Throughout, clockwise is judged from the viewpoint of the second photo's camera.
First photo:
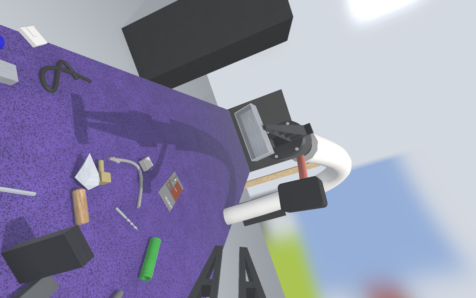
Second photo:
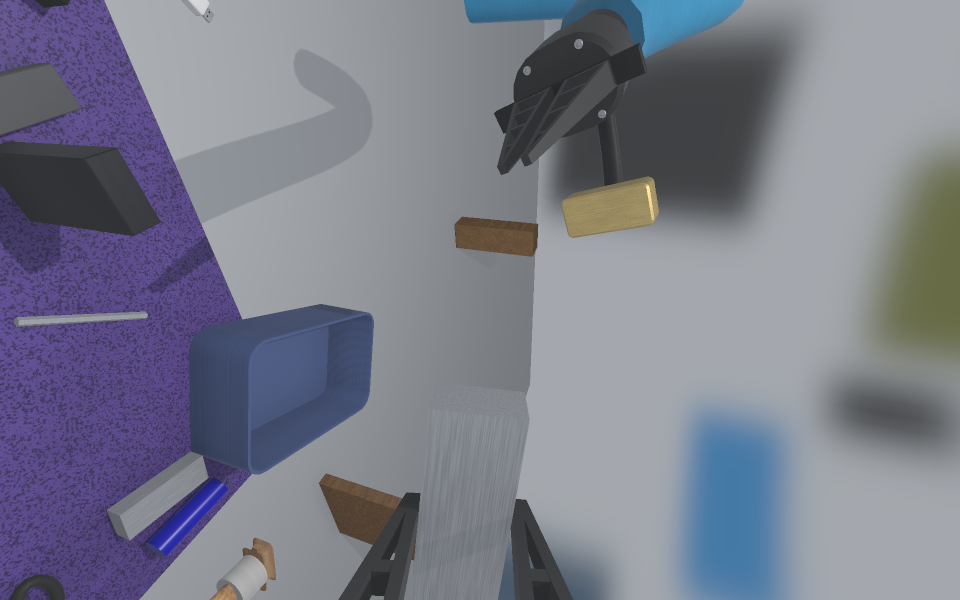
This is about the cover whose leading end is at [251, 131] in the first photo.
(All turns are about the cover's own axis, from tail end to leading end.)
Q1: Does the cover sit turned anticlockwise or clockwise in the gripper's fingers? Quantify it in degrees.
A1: clockwise, 3°
